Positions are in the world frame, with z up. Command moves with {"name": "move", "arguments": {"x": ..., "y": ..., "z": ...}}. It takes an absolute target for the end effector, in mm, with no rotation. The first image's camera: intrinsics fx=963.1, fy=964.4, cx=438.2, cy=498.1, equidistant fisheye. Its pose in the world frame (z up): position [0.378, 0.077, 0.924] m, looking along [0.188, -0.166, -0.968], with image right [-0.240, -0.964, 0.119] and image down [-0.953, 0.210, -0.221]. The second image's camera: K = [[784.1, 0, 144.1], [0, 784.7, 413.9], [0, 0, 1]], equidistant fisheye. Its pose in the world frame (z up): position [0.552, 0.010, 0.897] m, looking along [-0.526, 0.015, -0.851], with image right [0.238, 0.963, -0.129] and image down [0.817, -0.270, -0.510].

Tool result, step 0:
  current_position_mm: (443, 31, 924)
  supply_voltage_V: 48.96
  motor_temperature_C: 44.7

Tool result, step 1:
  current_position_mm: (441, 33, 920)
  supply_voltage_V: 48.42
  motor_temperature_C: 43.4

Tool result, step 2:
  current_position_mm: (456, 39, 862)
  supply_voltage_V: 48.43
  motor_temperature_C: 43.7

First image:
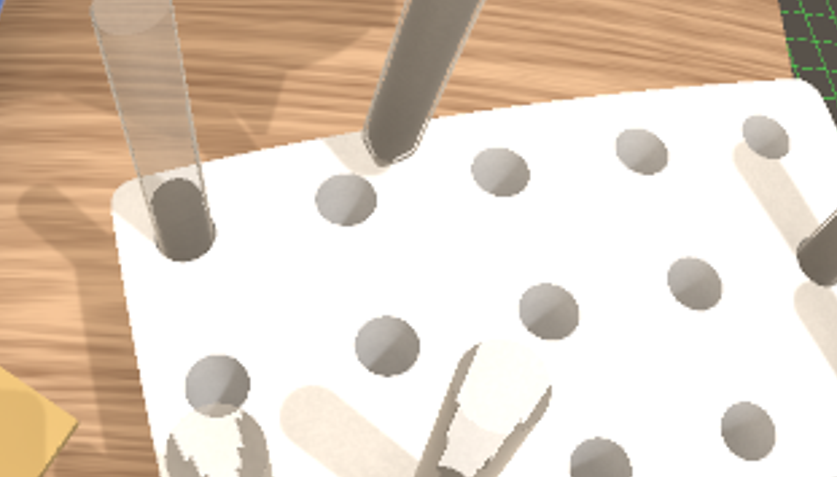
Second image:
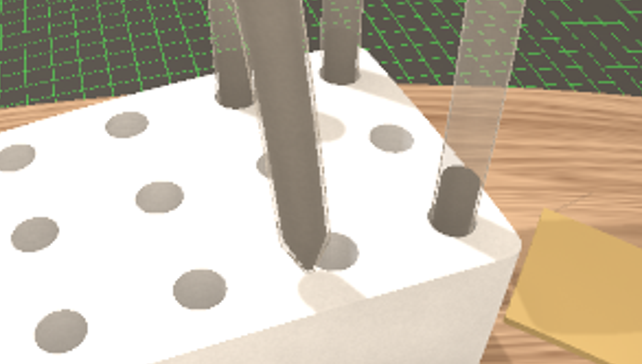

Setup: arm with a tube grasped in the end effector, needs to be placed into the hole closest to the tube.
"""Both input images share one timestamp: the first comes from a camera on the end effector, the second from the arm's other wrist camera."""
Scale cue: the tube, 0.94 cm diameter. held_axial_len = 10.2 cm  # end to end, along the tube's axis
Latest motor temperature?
43.7 C

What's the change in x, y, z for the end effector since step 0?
(13, 8, -62)

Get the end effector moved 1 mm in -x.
{"name": "move", "arguments": {"x": 455, "y": 39, "z": 862}}
